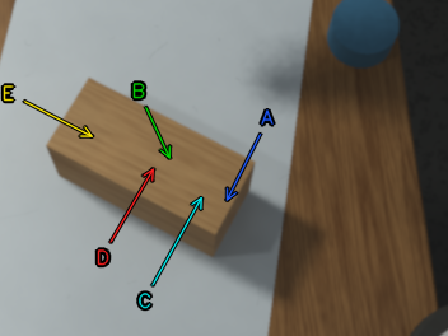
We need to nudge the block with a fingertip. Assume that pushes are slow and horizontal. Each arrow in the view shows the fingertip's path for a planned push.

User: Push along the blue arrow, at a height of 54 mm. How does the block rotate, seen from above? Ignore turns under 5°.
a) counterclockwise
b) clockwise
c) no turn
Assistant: b
